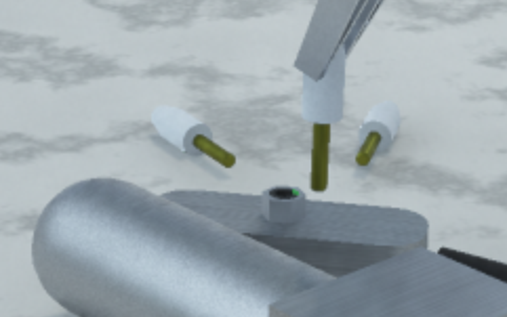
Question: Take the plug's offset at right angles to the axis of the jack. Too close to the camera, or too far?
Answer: Too close.
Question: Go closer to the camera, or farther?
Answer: Farther.
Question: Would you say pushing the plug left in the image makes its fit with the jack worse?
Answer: No
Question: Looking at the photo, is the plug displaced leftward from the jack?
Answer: No
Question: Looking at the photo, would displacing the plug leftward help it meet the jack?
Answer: Yes
